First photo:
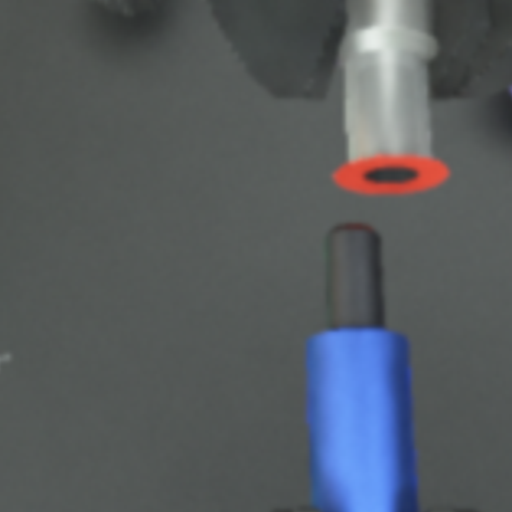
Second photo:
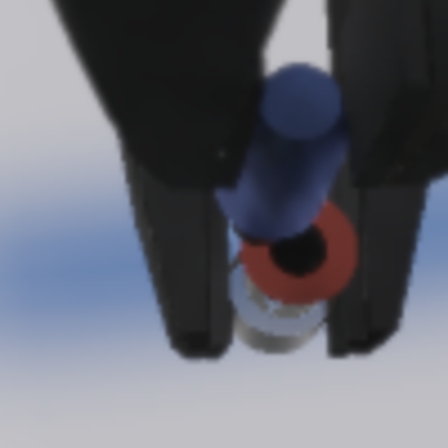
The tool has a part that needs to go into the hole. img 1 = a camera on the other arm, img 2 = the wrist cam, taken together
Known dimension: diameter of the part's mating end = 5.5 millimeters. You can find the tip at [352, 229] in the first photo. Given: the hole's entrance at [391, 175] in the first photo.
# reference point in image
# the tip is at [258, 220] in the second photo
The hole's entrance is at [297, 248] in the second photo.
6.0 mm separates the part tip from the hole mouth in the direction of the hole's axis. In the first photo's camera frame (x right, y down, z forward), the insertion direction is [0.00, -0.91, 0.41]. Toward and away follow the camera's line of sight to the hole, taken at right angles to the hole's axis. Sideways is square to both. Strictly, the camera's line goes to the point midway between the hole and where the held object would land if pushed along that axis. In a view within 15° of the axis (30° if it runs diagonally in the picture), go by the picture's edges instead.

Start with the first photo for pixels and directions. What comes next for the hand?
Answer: Shift the part 4.1 mm to the right and 1.7 mm away from the viewer. Then guide it straight in.
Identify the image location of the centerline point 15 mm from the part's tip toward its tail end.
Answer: [359, 384]
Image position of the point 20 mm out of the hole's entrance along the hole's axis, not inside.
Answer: [402, 375]
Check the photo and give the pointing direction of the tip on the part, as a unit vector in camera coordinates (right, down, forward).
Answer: [0.00, -0.91, 0.41]
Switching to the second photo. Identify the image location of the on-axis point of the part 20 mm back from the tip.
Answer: [281, 154]
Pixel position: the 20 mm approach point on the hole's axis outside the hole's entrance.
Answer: [324, 187]
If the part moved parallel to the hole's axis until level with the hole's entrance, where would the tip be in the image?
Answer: [252, 237]
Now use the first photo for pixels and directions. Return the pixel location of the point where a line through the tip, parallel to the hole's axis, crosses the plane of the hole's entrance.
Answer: [349, 171]
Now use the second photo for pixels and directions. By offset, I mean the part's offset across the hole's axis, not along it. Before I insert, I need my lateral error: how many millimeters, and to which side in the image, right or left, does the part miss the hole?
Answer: 4.4 mm, left
